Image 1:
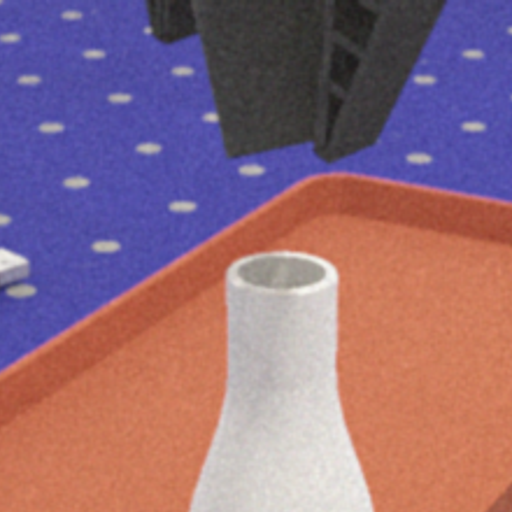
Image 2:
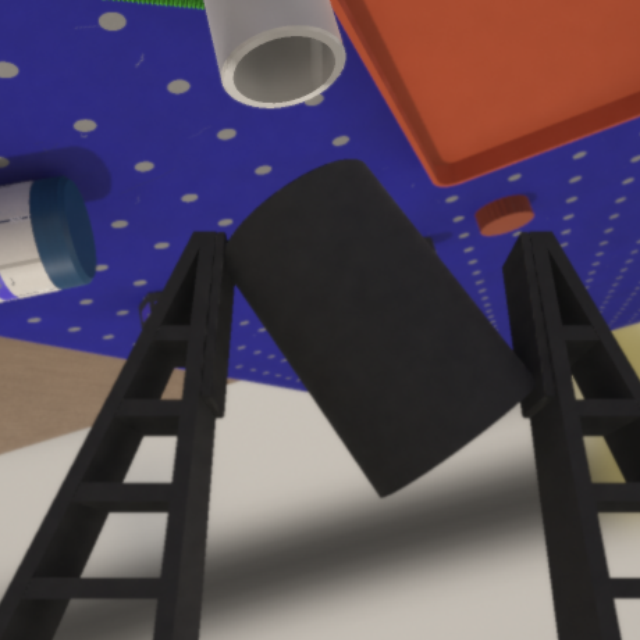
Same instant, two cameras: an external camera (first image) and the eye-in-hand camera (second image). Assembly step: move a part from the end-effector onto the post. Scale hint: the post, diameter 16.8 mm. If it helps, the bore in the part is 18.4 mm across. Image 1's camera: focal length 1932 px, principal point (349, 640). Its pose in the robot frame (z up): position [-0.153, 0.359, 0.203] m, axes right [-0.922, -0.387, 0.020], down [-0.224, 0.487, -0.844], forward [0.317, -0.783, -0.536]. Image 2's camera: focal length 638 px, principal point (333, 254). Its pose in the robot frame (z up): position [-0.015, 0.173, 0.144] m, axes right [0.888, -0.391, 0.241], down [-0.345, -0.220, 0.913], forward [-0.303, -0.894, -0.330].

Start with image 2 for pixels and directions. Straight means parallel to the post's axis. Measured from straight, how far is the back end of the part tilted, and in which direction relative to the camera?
3°, away from the camera

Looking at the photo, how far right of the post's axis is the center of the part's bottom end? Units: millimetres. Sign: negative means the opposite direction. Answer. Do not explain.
-3

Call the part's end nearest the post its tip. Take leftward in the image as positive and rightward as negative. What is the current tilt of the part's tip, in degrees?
21°

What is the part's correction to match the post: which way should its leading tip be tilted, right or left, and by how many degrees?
Right, 21 degrees
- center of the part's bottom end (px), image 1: (297, 144)
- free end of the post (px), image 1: (282, 272)
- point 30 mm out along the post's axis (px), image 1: (282, 74)
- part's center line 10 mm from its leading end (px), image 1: (282, 74)
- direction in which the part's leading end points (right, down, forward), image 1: [0.20, 0.94, 0.26]
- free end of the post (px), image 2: (284, 71)
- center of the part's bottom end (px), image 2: (295, 216)
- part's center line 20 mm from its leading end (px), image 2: (394, 351)
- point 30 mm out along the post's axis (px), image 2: (340, 282)
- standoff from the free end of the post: 21 mm
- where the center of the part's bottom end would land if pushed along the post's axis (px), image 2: (260, 77)
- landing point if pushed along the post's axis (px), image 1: (296, 278)
